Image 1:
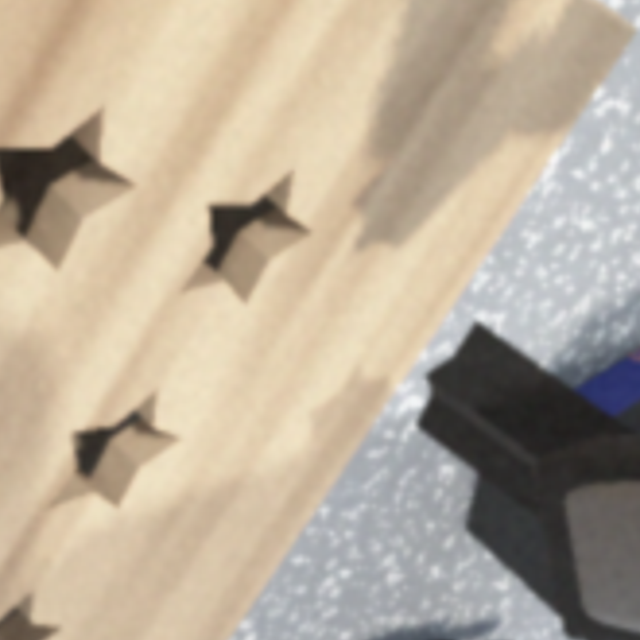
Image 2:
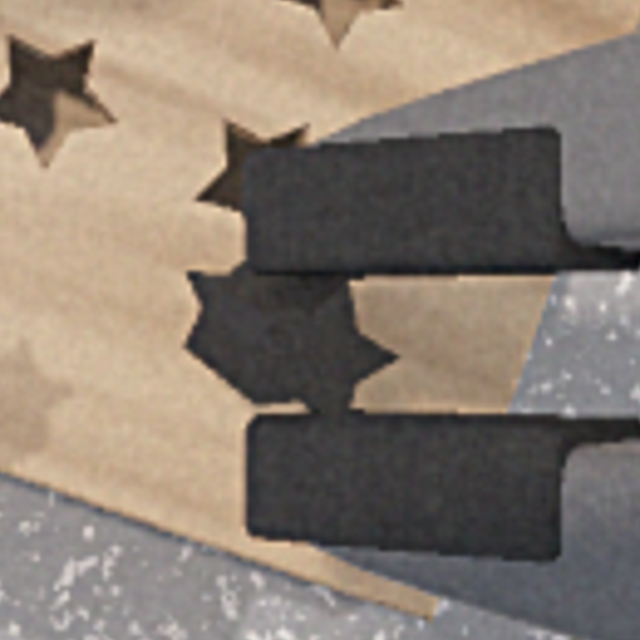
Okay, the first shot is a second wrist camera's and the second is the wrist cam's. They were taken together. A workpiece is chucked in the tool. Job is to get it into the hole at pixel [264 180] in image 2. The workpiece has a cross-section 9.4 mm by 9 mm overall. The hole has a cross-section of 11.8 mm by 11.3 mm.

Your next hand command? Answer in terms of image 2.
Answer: Tilt the workpiece's tail end 7° toward the top of the picture, pivoting on its tip. Turn it 20° clockwise, as seen from its tail end. Move the workpiece 4.7 mm to the right and 10.9 mm toward the top of the picture. Then push it straight in.
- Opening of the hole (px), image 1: [249, 241]
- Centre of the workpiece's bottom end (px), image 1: [454, 372]
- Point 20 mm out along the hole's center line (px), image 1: [440, 416]
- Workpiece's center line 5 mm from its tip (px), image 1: [506, 410]
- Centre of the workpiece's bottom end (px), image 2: [236, 309]
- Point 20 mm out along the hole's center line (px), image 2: [319, 155]
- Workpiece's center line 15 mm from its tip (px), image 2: [281, 334]
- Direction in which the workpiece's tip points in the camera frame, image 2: [-0.20, -0.13, 0.97]
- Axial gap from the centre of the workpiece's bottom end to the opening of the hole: 12.9 mm
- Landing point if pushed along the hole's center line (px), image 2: [207, 312]
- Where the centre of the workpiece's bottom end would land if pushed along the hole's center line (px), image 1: [341, 271]

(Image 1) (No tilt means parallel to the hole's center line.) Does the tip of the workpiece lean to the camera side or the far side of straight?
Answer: It leans to the camera side, by 5°.

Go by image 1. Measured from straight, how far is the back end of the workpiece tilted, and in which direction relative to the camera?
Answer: 5°, away from the camera
